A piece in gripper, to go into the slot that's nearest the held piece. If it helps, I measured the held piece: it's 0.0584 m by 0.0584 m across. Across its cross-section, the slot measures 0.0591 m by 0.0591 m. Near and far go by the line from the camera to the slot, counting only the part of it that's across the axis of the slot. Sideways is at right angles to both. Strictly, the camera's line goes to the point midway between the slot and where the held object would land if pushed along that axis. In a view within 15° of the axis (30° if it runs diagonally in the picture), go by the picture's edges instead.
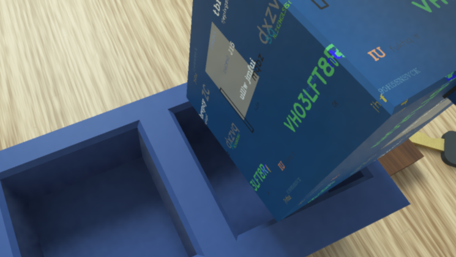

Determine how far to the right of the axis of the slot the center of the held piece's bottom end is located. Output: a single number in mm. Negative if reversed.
4.0
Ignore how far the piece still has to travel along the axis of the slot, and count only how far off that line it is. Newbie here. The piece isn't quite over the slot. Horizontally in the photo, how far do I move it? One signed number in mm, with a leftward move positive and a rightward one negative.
+4.0 mm
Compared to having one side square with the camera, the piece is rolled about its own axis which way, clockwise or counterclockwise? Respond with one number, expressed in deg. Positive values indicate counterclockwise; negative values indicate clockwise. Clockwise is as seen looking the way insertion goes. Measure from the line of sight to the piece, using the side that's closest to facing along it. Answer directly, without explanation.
-26
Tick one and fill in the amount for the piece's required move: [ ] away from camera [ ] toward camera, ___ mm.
Toward camera, 4.5 mm
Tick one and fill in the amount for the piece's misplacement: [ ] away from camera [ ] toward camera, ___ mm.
Away from camera, 4.5 mm
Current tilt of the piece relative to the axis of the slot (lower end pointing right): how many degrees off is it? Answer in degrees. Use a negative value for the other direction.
0
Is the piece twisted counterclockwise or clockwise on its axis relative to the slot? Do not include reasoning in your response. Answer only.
counterclockwise
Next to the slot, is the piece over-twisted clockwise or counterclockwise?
counterclockwise
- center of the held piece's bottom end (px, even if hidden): (290, 121)
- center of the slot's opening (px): (266, 141)
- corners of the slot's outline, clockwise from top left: (173, 111), (289, 67), (366, 174), (238, 234)
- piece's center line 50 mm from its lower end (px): (351, 18)
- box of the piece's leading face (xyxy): [189, 43, 397, 219]
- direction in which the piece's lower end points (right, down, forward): [-0.02, 0.41, 0.91]
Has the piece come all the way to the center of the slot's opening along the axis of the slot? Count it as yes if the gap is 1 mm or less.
no
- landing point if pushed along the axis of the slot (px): (280, 138)
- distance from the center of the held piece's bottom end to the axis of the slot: 6.1 mm
